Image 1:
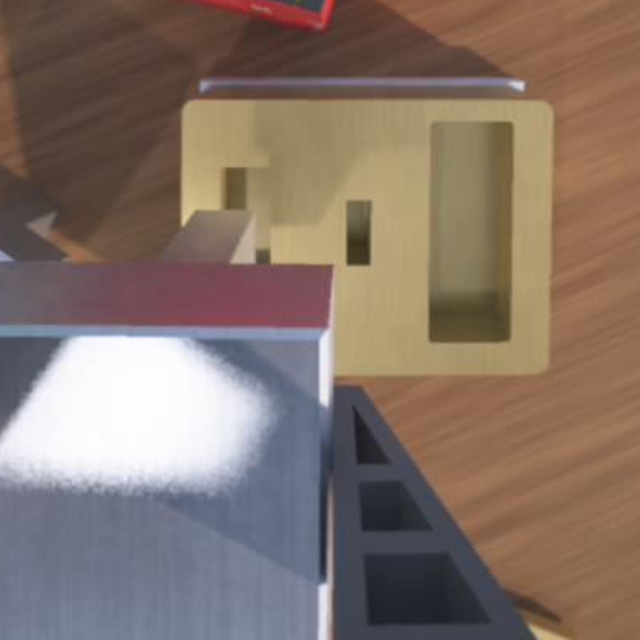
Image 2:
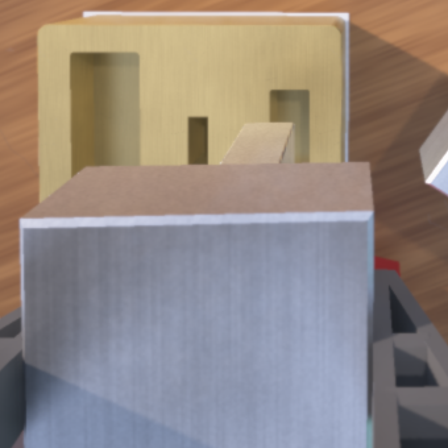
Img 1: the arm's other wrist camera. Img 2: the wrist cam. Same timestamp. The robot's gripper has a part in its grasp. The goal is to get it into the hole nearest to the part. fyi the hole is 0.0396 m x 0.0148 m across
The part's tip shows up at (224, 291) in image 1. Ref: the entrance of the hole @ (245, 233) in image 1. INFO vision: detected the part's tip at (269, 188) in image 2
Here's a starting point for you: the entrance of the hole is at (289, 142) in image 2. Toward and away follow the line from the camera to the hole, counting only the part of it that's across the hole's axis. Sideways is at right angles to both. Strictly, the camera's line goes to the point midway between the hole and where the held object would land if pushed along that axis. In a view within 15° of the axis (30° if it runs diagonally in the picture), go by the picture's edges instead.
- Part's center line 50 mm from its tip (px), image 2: (234, 288)
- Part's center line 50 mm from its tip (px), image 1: (167, 417)
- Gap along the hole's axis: 41 mm
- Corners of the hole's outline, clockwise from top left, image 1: (220, 167), (270, 167), (270, 298), (220, 298)
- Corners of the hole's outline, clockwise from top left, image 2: (269, 89), (309, 89), (309, 195), (269, 195)
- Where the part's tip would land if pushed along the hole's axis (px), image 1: (245, 233)
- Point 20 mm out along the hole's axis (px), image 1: (236, 258)
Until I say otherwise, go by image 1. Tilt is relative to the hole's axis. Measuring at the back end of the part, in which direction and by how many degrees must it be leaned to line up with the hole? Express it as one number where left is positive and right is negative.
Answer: -2°
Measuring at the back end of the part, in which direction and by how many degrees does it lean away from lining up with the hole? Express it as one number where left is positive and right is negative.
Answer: +2°
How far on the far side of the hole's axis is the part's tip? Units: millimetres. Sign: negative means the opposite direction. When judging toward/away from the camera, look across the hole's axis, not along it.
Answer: 0
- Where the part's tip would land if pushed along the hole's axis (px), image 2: (289, 142)
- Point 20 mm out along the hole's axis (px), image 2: (281, 162)
